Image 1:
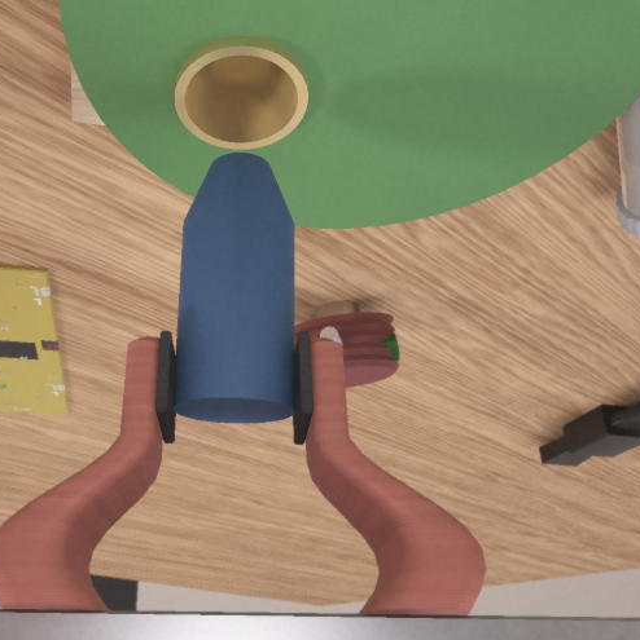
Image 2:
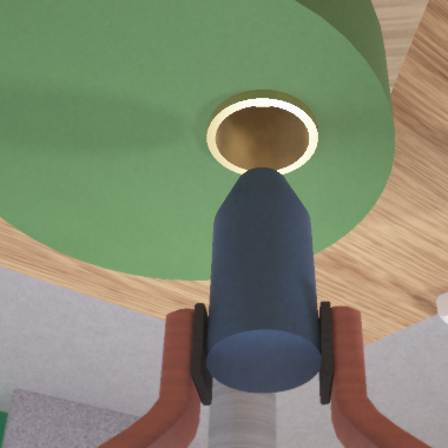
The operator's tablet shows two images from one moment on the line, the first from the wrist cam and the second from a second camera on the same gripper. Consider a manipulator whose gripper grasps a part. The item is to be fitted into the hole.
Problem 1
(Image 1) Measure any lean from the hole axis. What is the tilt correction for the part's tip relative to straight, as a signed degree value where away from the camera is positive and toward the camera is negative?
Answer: +10°

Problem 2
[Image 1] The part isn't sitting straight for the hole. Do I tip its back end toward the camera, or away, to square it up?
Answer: Toward

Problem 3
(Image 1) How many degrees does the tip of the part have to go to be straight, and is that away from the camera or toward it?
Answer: 10°, away from the camera

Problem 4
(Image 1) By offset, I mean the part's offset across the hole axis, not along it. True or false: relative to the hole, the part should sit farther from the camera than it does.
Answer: False

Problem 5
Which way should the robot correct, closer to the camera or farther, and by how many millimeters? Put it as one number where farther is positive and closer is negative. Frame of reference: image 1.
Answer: -2.0 mm
